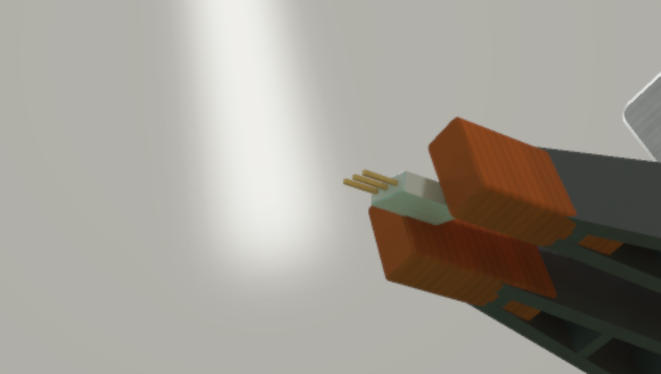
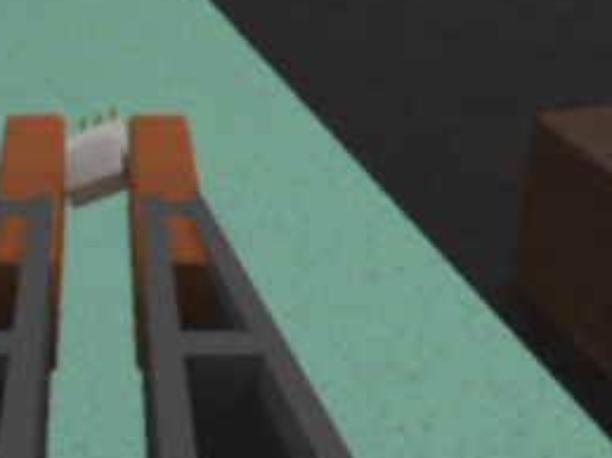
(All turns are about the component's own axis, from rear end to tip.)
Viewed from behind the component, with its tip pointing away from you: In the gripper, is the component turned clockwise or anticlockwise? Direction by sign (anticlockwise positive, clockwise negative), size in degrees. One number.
23.2

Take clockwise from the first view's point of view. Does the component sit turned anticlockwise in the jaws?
No

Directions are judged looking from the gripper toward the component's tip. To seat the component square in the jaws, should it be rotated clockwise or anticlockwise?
Clockwise

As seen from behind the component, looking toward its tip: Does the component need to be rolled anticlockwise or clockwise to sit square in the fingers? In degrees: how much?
Clockwise, 23.2 degrees
